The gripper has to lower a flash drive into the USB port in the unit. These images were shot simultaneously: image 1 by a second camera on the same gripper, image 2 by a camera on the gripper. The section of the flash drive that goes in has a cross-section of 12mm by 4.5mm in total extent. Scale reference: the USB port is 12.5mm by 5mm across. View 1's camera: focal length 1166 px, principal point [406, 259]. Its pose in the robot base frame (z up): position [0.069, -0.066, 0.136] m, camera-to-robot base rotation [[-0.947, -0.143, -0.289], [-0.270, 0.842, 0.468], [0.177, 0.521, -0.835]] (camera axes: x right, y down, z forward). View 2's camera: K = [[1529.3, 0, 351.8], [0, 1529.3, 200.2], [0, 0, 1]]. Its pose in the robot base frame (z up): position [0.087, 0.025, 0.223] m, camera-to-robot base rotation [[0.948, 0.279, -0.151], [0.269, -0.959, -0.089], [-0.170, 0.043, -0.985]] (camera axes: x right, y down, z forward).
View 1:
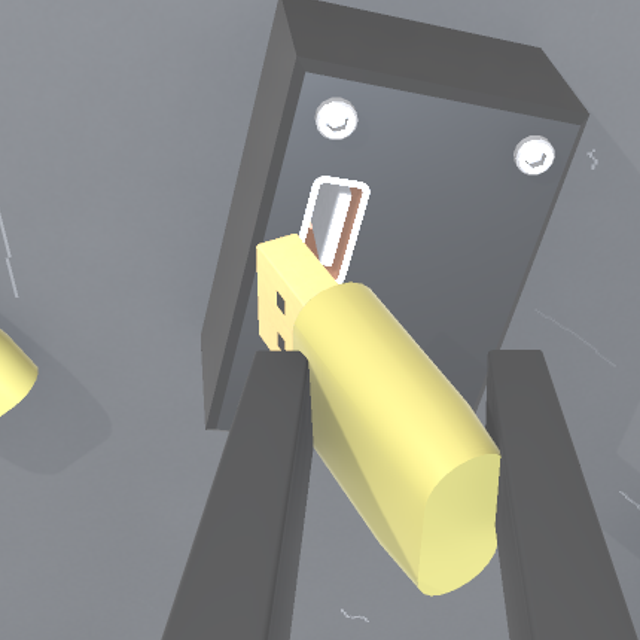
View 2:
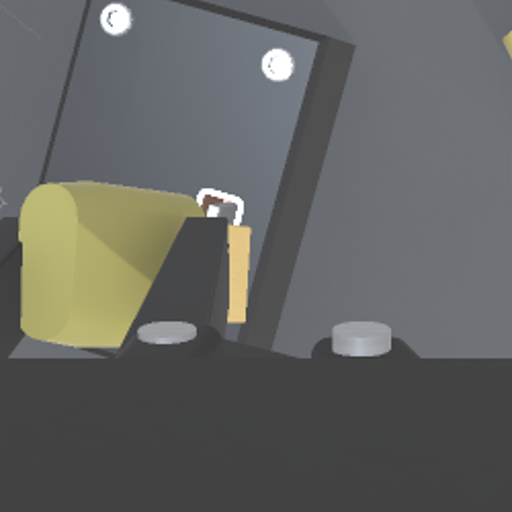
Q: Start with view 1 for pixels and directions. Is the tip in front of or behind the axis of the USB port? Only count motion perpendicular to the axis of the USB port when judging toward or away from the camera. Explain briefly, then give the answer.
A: View 1: tip at [276, 284], USB port at [329, 232]
View 2: tip at [234, 274], USB port at [209, 242]
Let g be the gap along the axis, d the offset away from view 1's camera, and s the offset to the right in view 1
s ≈ -6.6 mm
In view 1 it looks 3.9 mm out along the axis: 0.52 g + 0.86 d + 0.04 s = 3.9
In view 2 it looks 4.6 mm across the axis (down is positive): -0.99 d - 0.14 s = 4.6
Solving: g = 14.1 mm, d = -3.7 mm
=> In front
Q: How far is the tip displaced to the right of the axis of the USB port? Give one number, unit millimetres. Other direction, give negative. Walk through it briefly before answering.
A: Tip at [276, 284], USB port at [329, 232]
Gap along the axis ≈ 14.2 mm
Pushed straight in, it lands at [266, 216]
Its miss has a component of 58.4 px to the left
Scale that way ≈ 8.84 px/mm
Offset = 58.4 / 8.84 = 6.6 mm
=> -6.6
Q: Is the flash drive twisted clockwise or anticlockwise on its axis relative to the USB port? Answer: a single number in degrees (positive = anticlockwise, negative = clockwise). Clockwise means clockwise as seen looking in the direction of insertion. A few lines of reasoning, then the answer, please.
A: Across its tip, its midline runs from [256, 290] to [296, 277]
Matched to the USB port, that would run from [257, 285] to [296, 282]
So it's rolled about 15° anticlockwise
=> 15
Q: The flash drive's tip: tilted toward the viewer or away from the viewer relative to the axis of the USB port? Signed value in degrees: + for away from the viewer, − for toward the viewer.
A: -10
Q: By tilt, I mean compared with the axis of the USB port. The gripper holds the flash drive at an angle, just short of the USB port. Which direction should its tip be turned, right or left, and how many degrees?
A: Right, 19 degrees
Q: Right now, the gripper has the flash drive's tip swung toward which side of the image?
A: Left
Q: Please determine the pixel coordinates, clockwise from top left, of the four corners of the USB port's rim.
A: [320, 181], [364, 188], [337, 281], [295, 275]
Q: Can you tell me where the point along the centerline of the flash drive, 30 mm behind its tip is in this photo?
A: [429, 483]
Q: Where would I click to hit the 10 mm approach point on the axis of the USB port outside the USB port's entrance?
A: [340, 279]
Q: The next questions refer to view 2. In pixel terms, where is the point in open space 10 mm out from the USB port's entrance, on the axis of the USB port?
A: [189, 248]
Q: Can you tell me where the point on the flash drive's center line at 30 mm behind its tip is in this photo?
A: [78, 263]
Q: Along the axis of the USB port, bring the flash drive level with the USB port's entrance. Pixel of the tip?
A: [260, 264]
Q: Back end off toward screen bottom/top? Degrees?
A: Toward screen top, 7°
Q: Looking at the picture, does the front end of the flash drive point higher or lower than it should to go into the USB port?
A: lower
